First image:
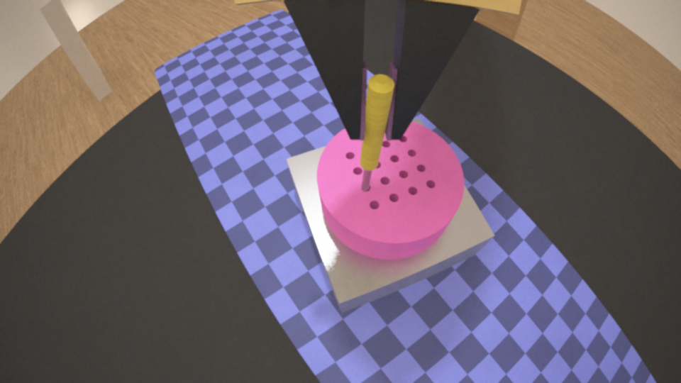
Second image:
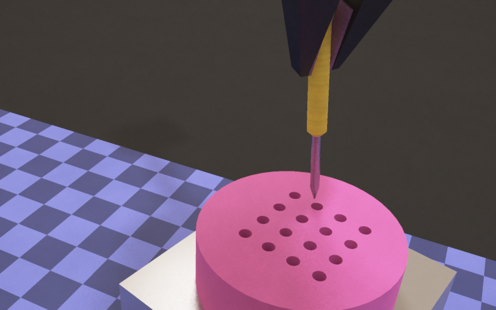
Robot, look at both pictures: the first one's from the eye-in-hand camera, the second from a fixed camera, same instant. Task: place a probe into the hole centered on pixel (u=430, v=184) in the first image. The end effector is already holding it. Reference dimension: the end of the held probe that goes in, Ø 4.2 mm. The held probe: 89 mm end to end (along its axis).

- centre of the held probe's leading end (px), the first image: (364, 191)
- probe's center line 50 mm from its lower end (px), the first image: (372, 144)
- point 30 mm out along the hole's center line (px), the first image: (442, 153)
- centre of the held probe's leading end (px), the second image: (314, 198)
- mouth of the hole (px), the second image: (245, 233)
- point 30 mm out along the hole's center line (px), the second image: (249, 173)
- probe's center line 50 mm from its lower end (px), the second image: (318, 95)
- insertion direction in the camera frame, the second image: [-0.05, 0.85, 0.53]
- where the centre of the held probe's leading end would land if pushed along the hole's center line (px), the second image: (313, 201)
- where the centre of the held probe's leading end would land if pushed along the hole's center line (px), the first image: (364, 193)

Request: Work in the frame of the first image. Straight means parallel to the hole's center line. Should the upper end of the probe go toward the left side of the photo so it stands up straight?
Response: Yes

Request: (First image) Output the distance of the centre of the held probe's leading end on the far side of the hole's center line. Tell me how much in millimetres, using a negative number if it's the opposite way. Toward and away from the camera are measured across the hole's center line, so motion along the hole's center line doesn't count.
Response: -16.6

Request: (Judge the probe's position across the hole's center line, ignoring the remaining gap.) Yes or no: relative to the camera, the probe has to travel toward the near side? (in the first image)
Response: No

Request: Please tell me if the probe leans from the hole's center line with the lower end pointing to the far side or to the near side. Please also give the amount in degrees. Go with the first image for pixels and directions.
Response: far side, 5.9°

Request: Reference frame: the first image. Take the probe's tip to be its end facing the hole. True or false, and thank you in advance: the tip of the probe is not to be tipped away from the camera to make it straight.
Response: True

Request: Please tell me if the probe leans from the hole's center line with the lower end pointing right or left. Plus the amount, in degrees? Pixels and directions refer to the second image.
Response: right, 5.3°

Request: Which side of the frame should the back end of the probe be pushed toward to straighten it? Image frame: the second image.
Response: Right
